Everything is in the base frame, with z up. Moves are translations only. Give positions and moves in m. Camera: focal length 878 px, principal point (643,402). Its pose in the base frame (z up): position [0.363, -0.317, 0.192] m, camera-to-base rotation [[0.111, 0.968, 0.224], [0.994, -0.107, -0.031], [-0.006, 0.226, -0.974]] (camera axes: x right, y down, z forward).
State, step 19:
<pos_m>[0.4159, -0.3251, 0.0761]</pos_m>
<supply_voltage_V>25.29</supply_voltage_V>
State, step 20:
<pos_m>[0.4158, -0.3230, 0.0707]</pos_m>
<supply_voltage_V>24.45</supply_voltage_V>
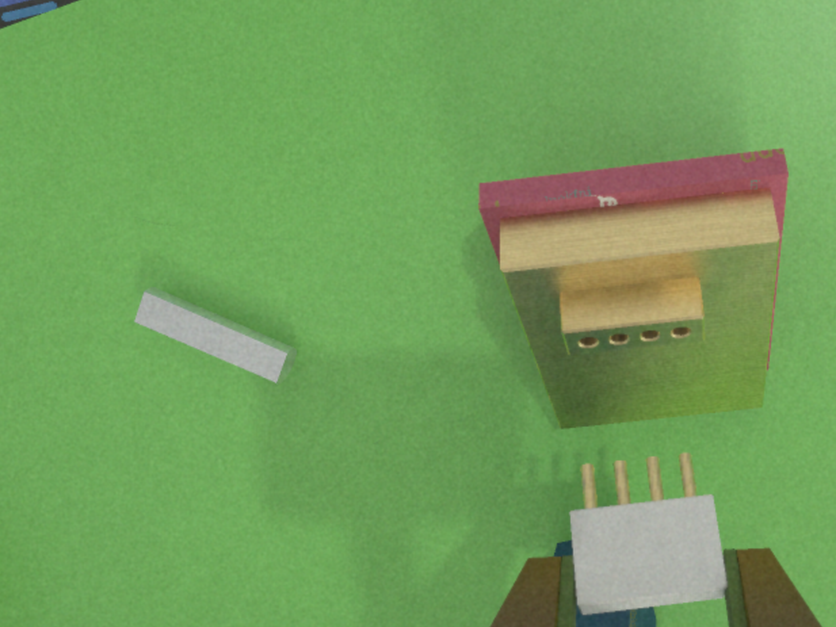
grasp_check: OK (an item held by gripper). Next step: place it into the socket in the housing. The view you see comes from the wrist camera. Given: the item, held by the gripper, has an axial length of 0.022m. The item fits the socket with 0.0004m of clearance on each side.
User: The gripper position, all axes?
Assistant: [0.4158, -0.3230, 0.0707]

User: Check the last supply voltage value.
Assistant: 24.45 V

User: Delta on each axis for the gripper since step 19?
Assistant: [-0.0001, 0.0021, -0.0054]

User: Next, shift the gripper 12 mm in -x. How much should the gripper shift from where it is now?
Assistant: [-0.0120, 0.0000, 0.0000]
